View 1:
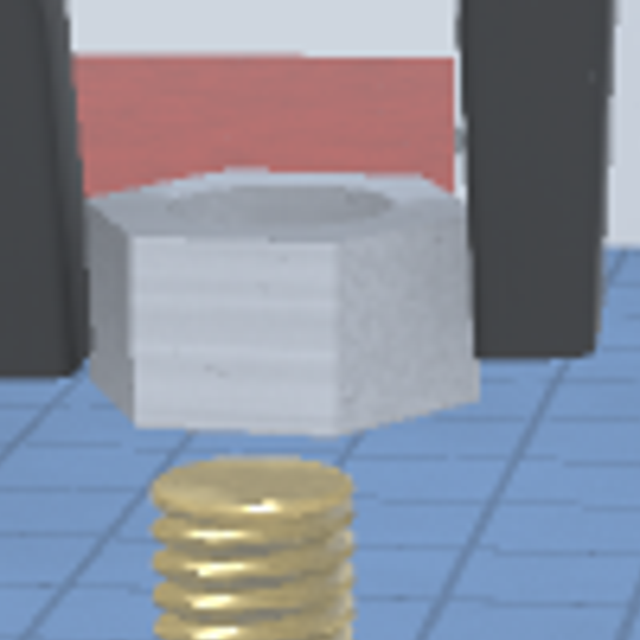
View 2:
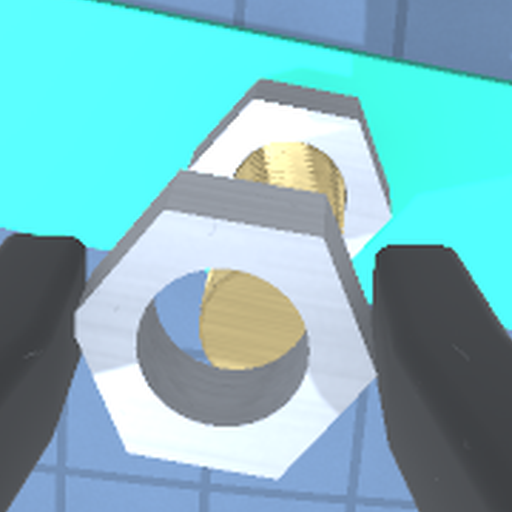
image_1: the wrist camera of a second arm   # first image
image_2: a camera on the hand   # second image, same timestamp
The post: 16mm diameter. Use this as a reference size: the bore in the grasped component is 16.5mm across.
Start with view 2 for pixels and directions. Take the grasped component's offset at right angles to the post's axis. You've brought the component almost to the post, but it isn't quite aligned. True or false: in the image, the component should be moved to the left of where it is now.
False
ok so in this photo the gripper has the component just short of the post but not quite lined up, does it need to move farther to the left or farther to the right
farther to the right
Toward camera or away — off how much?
7 mm toward the camera.
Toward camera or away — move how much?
7 mm away from the camera.
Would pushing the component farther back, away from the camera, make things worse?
No
